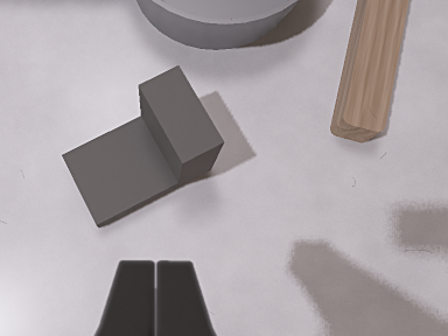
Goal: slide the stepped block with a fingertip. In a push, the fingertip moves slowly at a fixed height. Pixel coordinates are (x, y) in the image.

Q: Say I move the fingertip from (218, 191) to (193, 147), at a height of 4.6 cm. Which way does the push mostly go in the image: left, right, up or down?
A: up

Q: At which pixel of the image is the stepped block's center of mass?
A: (156, 146)

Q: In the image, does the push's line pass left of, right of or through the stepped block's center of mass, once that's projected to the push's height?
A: Right of it

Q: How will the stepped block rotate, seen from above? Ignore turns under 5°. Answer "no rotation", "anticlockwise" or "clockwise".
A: anticlockwise
